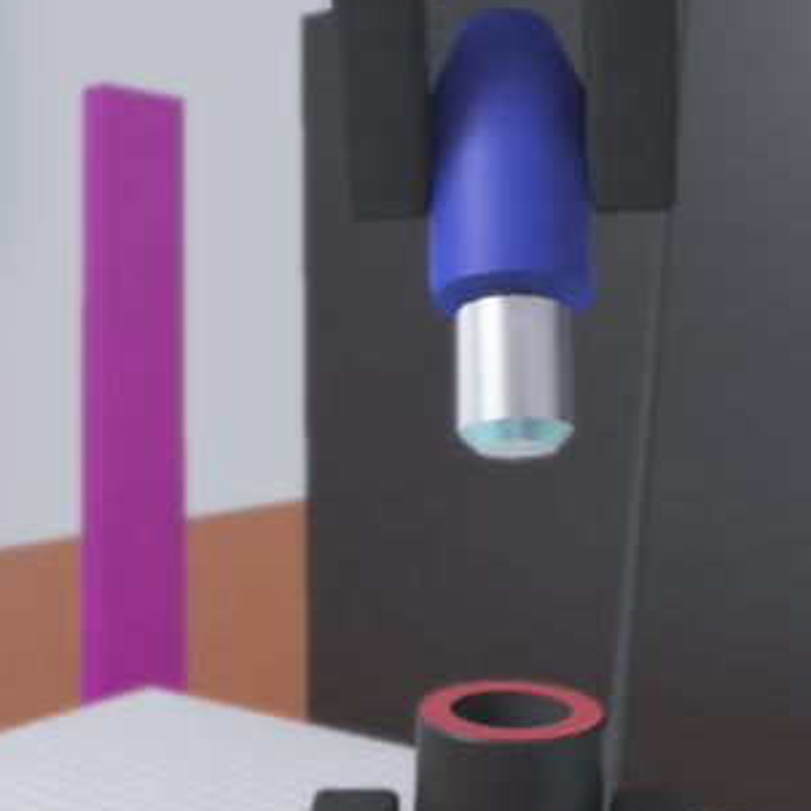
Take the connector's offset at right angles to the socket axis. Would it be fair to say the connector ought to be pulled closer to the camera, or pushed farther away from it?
pulled
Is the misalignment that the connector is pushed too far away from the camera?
Yes
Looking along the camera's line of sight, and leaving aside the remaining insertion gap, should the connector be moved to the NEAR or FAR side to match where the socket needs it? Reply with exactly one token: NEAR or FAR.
NEAR
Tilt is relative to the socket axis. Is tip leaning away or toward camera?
toward
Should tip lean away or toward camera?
away
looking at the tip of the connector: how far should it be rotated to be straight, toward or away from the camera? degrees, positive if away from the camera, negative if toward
+17.9°
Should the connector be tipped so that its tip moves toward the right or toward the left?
Its tip should move toward the left.
